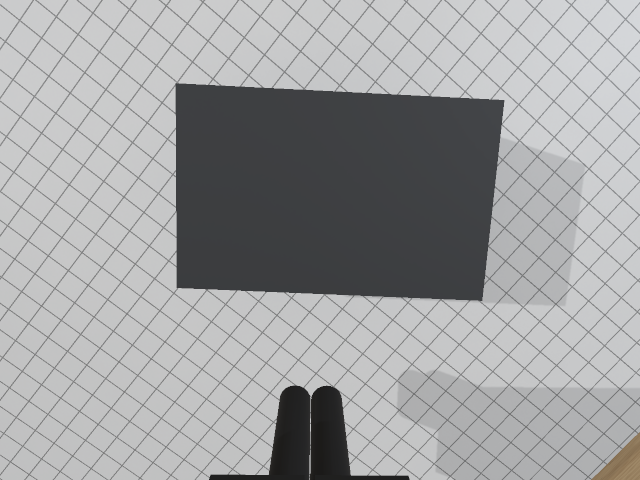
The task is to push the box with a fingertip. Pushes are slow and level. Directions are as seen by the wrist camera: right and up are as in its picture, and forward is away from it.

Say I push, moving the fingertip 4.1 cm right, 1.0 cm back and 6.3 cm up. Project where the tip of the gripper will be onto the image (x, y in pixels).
[458, 204]

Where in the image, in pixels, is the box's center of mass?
[331, 190]

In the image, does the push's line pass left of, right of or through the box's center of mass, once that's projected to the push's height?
Right of it

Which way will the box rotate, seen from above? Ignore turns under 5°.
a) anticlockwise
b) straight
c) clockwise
a
